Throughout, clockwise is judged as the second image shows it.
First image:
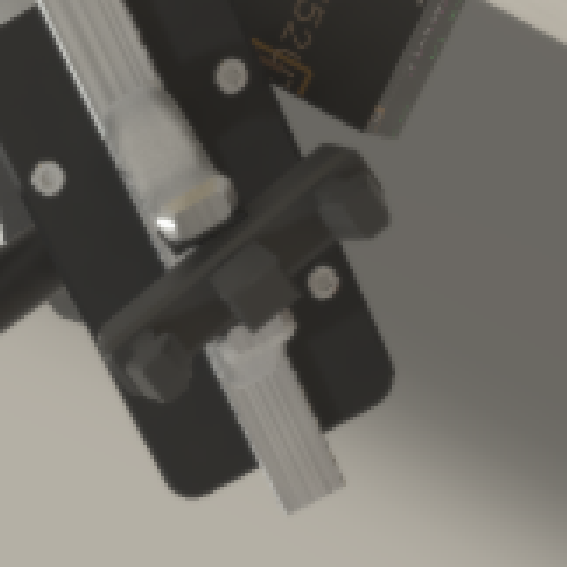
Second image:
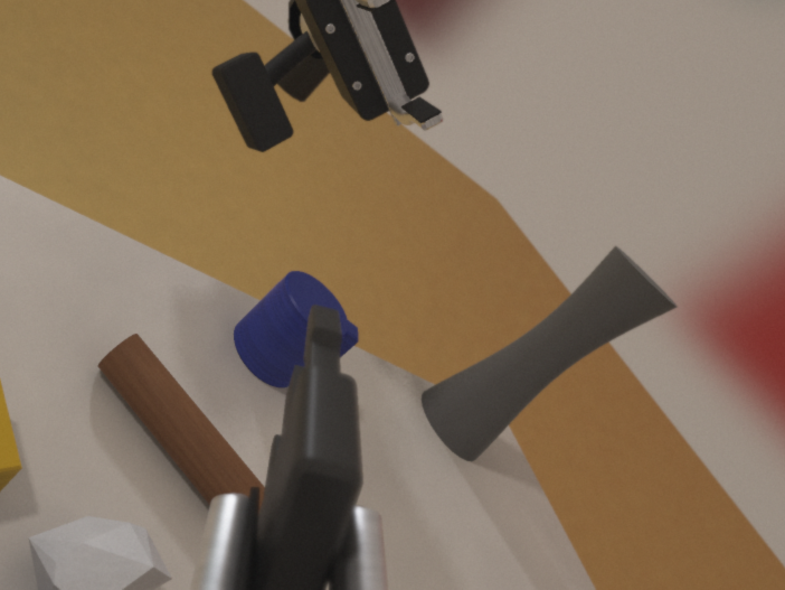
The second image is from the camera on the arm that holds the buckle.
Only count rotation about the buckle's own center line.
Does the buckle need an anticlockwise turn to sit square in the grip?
Yes
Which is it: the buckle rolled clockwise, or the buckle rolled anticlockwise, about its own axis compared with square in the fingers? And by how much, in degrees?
11° clockwise
